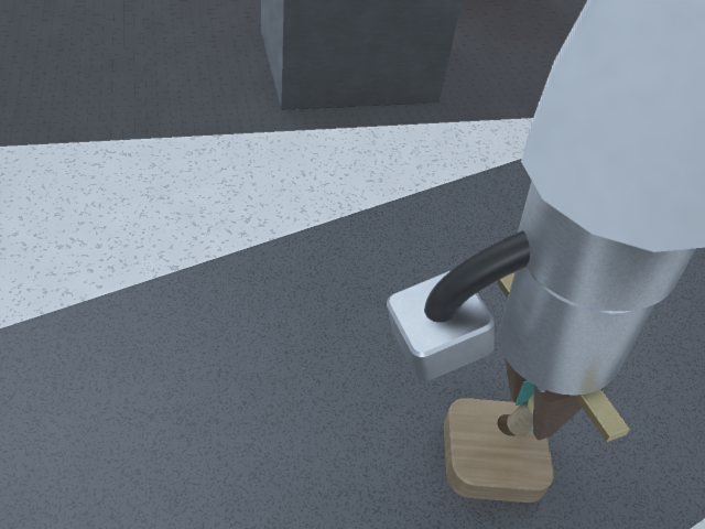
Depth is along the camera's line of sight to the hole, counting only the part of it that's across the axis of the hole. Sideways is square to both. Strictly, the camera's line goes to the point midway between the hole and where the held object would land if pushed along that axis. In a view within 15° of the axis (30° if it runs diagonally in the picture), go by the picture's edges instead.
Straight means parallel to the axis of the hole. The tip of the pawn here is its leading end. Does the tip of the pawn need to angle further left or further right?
Further right

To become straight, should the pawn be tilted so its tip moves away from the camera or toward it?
It should be tilted so its tip moves toward the camera.

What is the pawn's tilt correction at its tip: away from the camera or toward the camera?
The tip needs 6° toward the camera.

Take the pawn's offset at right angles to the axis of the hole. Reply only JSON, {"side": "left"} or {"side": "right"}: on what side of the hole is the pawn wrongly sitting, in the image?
{"side": "right"}

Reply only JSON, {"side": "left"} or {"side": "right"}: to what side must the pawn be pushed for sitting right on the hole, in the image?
{"side": "left"}
